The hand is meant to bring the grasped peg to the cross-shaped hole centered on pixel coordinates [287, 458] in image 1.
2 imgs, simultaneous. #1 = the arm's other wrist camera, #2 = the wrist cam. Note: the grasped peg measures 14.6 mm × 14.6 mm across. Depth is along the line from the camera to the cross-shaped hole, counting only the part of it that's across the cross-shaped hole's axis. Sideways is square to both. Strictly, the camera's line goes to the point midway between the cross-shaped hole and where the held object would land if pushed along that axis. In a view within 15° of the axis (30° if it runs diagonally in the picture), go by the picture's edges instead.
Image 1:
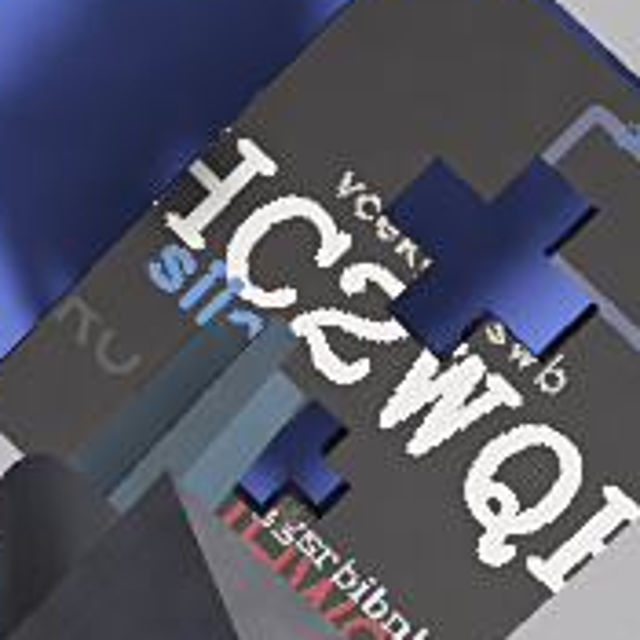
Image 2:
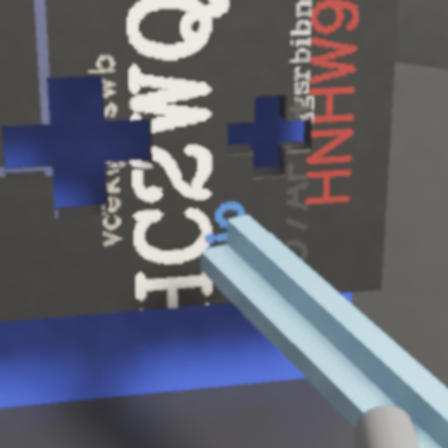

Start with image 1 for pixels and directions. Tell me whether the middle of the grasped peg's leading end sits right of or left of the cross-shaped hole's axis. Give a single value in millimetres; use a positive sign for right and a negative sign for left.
-5.0
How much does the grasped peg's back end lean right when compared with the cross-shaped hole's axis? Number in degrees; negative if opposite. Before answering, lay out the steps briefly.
Tip at (254,358)
30 mm back along its center line: (154,469)
If it were straight, that would be at (245,434)
The difference has a component of 89.8 px left
At about 9.51 px/mm, that's 89.8 / 9.51 = 9.4 mm
Its back end leans asin(9.4 / 30) = 18° that way, so its tip points right
Final answer: -18
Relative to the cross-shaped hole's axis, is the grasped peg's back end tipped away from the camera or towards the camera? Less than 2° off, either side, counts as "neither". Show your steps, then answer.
Tip at (254,358)
30 mm back along its center line: (154,469)
If it were straight, that would be at (245,434)
The difference has a component of 50.7 px away from the camera
At about 9.22 px/mm, that's 50.7 / 9.22 = 5.5 mm
Its back end leans asin(5.5 / 30) = 11° that way, so its tip points towards the camera
Final answer: away
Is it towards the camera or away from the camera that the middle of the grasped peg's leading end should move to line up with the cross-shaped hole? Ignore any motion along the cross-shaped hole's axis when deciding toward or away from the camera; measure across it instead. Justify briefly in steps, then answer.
Image 1: tip at (254,358), cross-shaped hole at (287,458)
Image 2: tip at (233,249), cross-shaped hole at (269,137)
Let g be the gap along the axis, d the offset away from image 1's camera, and s the offset to the right in image 1
s ≈ -5.0 mm
In image 1 it looks -11.5 mm out along the axis: 0.31 g + 0.95 d + 0.03 s = -11.5
In image 2 it looks 13.6 mm out along the axis: 0.38 g - 0.12 d - 0.92 s = 13.6
Solving: g = 18.1 mm, d = -17.8 mm
Final answer: away
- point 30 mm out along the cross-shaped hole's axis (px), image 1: (285,541)
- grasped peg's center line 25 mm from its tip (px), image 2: (308,320)
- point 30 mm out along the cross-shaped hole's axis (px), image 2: (306,193)
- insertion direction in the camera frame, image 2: [-0.19, -0.35, 0.92]
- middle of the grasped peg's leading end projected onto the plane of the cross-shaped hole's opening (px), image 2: (217,212)
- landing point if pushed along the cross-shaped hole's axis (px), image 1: (258,323)
